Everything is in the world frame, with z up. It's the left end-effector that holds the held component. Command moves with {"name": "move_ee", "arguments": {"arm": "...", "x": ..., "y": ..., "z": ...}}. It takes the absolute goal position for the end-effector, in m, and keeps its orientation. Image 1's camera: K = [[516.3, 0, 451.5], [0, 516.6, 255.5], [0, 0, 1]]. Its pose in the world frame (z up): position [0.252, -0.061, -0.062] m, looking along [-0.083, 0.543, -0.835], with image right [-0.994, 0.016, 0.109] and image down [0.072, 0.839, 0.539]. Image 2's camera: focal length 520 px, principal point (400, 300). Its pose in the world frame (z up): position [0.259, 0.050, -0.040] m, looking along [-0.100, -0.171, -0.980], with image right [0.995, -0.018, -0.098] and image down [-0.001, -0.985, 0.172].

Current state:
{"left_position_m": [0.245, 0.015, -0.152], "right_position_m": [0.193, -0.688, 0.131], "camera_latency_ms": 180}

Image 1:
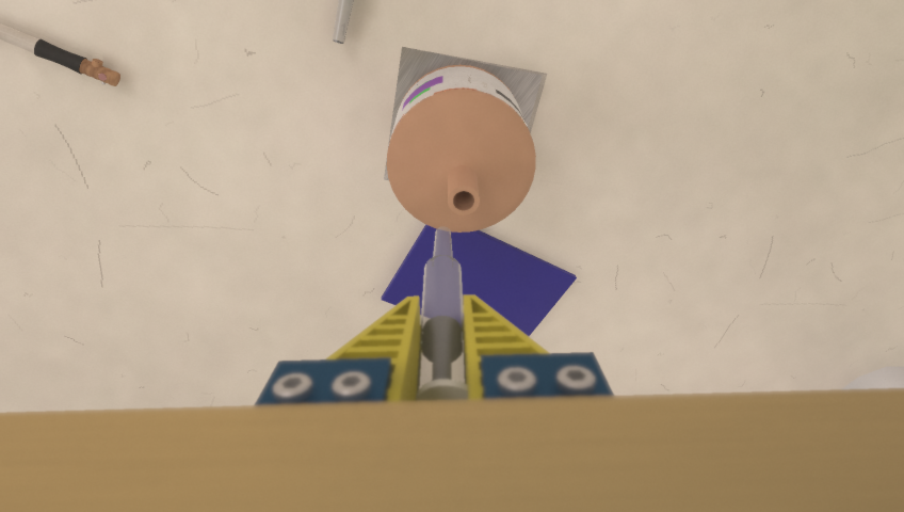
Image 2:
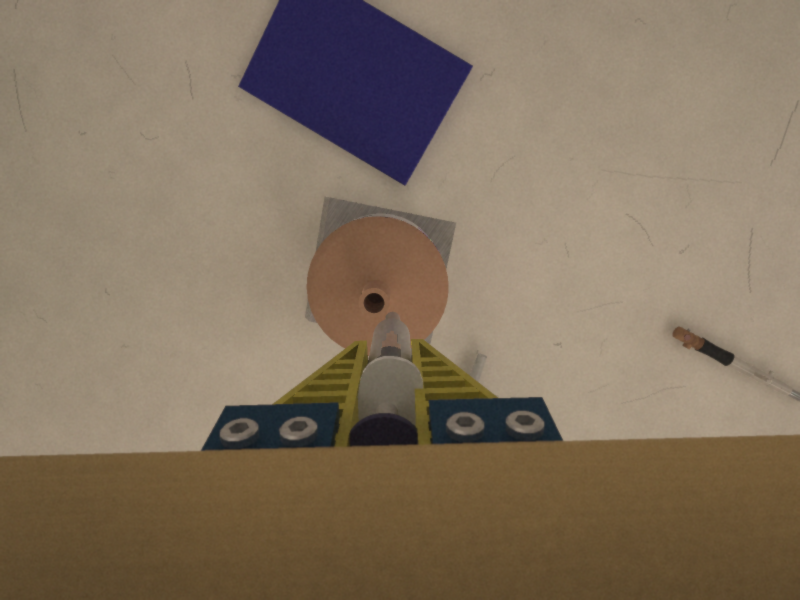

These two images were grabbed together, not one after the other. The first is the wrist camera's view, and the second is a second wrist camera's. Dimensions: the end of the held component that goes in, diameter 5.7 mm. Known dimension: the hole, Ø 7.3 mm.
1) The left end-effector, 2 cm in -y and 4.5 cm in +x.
{"name": "move_ee", "arguments": {"arm": "left", "x": 0.290, "y": -0.005, "z": -0.152}}
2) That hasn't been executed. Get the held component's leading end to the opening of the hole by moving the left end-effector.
{"name": "move_ee", "arguments": {"arm": "left", "x": 0.236, "y": 0.016, "z": -0.174}}
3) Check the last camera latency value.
180 ms
